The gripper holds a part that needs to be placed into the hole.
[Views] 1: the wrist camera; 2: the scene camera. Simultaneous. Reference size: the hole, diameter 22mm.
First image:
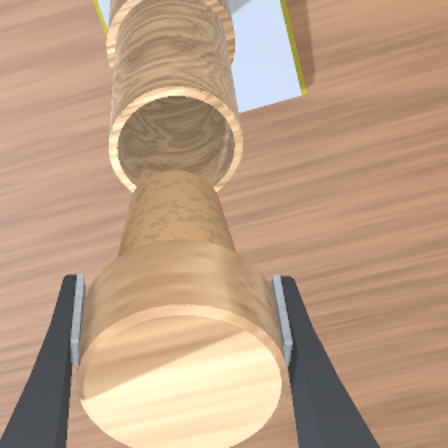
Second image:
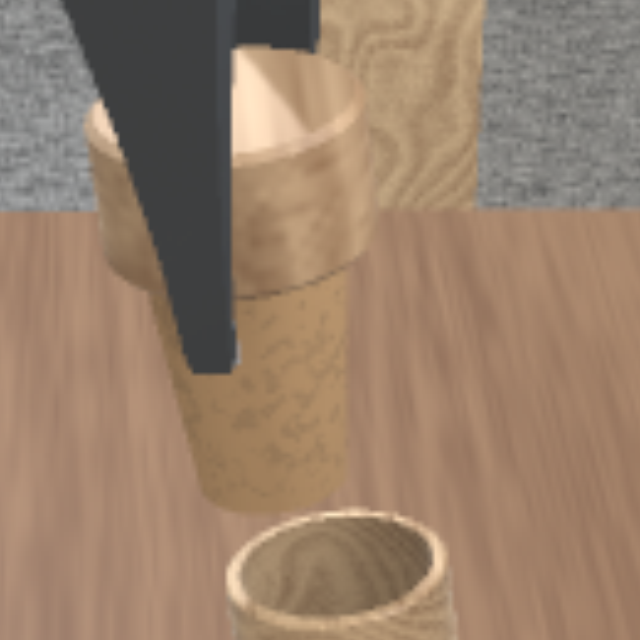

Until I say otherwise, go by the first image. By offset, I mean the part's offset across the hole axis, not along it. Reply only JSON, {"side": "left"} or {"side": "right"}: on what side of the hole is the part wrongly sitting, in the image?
{"side": "left"}
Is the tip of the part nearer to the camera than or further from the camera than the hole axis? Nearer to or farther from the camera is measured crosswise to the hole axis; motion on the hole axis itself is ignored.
further
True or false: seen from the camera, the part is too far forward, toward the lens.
False
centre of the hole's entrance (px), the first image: x=175, y=149
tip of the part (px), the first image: x=174, y=209
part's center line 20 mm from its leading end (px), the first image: x=177, y=277
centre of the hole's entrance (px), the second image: x=336, y=565
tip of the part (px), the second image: x=274, y=476
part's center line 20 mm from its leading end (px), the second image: x=253, y=318
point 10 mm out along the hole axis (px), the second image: x=326, y=489
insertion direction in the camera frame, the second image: [0.07, 0.88, 0.47]
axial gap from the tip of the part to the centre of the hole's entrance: 11.2 mm
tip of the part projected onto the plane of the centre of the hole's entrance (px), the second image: x=285, y=562
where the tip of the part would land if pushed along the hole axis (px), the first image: x=173, y=177
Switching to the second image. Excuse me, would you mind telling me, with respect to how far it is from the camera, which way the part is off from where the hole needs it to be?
Too far from the camera
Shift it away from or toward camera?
Toward
